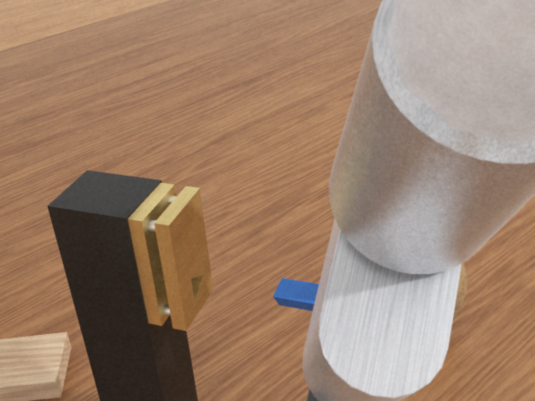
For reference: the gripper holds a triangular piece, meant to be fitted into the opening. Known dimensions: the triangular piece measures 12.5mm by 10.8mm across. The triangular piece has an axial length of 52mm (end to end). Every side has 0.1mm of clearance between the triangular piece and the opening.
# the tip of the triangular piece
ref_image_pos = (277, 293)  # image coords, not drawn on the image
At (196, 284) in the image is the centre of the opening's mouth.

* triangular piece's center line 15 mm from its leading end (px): (310, 298)
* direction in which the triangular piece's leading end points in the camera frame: [-0.94, -0.12, 0.31]
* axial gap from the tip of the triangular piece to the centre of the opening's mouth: 4.01 cm
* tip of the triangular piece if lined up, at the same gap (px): (278, 299)
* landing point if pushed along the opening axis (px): (195, 278)
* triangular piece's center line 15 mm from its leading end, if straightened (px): (310, 299)
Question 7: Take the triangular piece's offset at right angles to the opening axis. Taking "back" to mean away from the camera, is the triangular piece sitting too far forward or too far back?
too far forward
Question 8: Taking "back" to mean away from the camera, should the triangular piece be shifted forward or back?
back
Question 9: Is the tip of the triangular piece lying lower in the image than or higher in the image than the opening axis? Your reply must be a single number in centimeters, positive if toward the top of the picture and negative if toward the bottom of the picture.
0.28
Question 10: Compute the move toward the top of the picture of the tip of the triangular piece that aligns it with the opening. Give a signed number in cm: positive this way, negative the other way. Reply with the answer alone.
-0.28
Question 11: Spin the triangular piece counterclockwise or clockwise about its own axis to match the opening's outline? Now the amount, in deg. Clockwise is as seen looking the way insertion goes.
clockwise, 33 deg
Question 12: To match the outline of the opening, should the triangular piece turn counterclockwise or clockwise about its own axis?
clockwise
